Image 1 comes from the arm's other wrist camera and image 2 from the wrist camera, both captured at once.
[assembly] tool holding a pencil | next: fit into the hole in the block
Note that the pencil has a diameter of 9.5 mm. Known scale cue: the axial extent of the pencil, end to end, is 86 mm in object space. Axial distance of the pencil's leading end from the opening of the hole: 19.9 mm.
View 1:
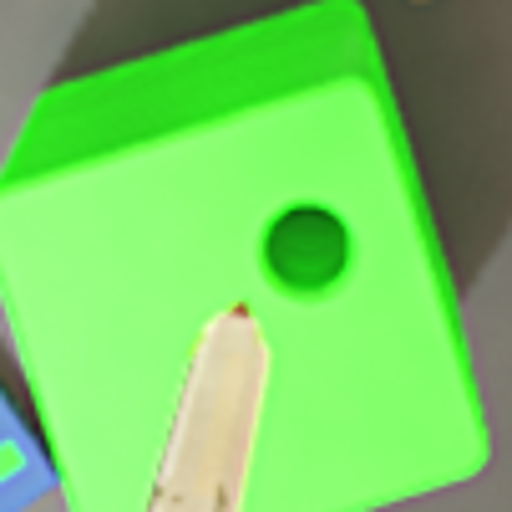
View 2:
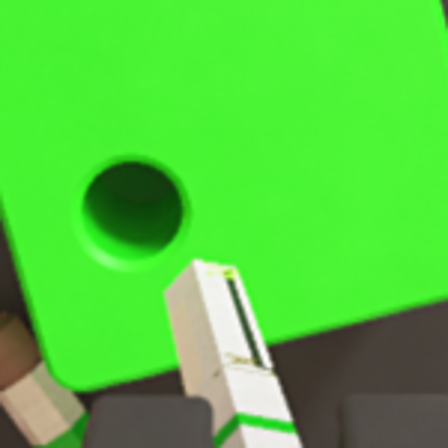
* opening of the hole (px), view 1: (308, 250)
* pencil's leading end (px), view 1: (243, 301)
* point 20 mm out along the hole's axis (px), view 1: (310, 317)
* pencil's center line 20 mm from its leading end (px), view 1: (223, 380)
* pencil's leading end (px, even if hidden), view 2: (198, 271)
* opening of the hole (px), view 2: (131, 213)
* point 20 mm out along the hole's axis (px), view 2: (124, 251)
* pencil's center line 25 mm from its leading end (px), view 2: (216, 332)
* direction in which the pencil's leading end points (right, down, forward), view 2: [-0.08, -0.22, 0.97]
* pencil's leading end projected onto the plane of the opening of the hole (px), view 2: (199, 232)
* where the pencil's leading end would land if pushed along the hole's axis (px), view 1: (248, 236)
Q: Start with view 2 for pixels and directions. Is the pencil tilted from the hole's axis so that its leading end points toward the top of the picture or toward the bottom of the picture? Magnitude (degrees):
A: 1° up
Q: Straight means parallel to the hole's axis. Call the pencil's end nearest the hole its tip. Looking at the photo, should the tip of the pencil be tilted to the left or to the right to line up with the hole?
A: To the right.
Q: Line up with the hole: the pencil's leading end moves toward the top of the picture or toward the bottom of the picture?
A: up
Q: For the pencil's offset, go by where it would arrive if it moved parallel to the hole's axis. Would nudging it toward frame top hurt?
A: No
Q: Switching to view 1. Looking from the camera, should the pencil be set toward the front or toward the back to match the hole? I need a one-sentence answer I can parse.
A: It should be set toward the back.
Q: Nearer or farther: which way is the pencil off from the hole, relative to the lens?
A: Nearer
